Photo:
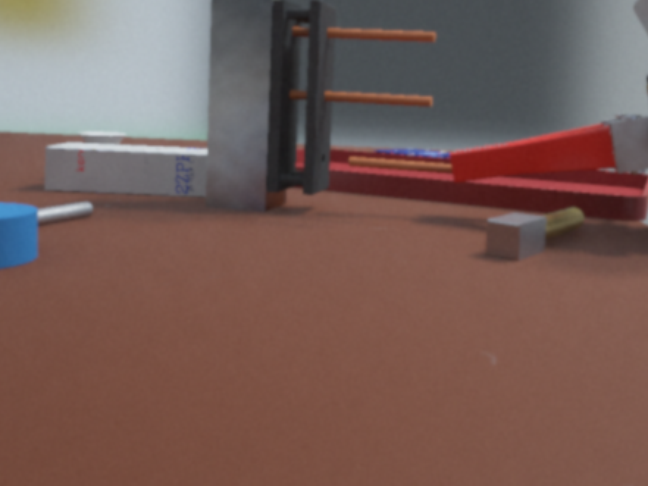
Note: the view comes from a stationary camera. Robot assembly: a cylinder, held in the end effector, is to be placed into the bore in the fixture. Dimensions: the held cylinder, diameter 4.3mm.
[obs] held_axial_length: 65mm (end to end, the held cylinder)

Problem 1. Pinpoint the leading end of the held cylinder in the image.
(349, 161)
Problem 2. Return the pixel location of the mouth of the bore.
(323, 158)
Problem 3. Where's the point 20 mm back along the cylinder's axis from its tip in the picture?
(392, 164)
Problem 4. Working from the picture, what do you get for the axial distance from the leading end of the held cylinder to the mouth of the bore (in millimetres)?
12
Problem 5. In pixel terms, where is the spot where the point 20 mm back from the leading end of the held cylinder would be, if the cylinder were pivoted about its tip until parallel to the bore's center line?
(392, 164)
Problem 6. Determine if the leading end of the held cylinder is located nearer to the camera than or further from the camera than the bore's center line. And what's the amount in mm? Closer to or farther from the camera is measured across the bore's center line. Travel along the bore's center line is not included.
Can't tell exactly from this view: probably between 6 mm nearer and 4 mm further. I'd look again from closer, or from another side.
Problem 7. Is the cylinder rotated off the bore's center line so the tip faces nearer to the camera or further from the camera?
nearer
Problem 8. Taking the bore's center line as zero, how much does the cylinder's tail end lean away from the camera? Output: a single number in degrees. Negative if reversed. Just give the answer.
5
